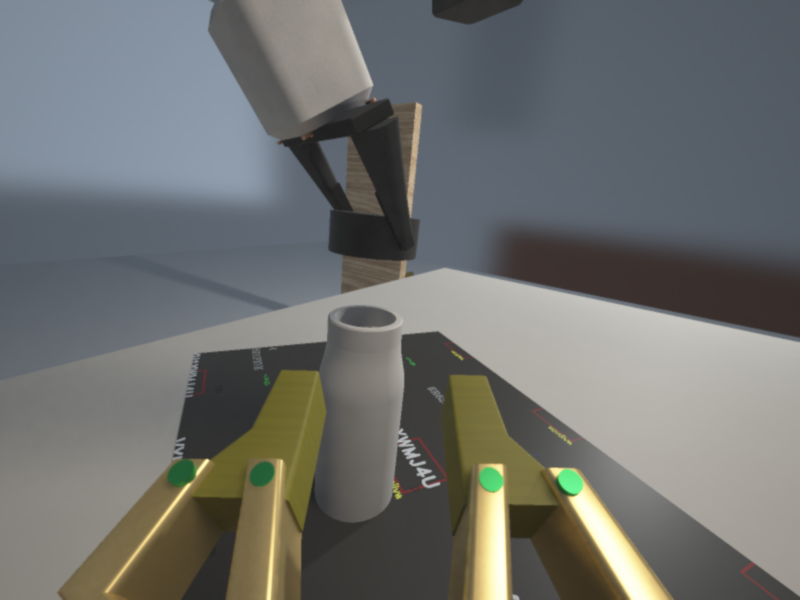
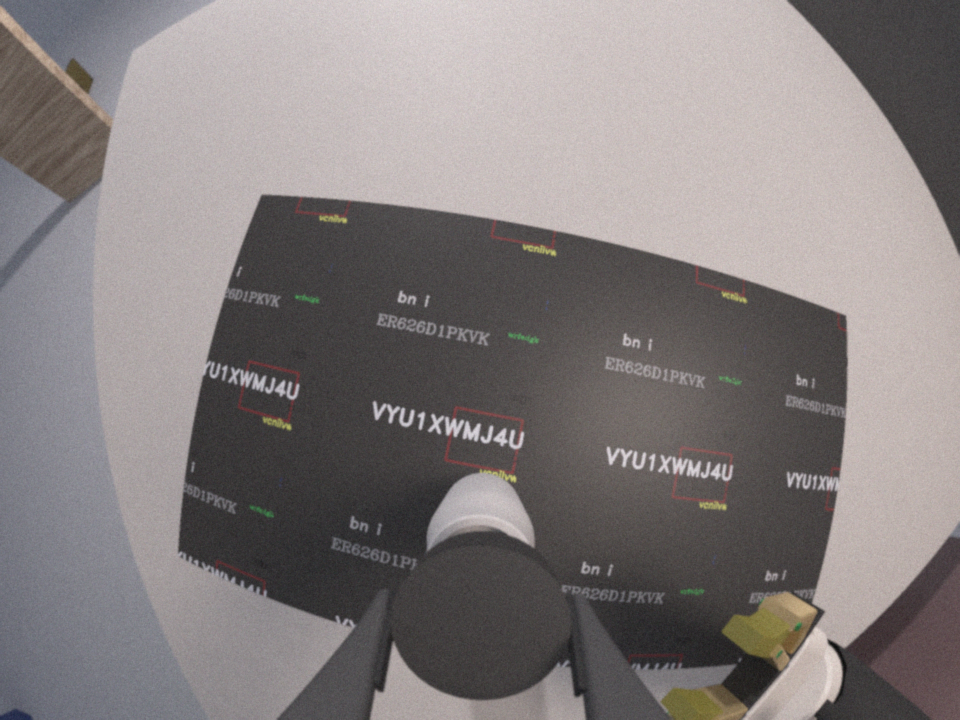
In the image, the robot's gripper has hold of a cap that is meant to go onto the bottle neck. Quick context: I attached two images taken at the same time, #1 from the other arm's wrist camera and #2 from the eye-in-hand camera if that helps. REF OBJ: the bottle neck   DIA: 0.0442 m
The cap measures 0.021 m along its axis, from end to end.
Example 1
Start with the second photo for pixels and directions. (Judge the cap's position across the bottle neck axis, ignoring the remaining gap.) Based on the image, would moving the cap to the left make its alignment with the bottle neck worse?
No
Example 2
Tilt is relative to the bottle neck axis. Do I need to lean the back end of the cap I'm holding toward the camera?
No.
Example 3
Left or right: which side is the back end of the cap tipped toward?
Left
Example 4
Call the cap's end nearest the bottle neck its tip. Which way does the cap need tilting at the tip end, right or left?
Left
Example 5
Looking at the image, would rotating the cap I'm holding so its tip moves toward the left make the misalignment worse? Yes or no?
No
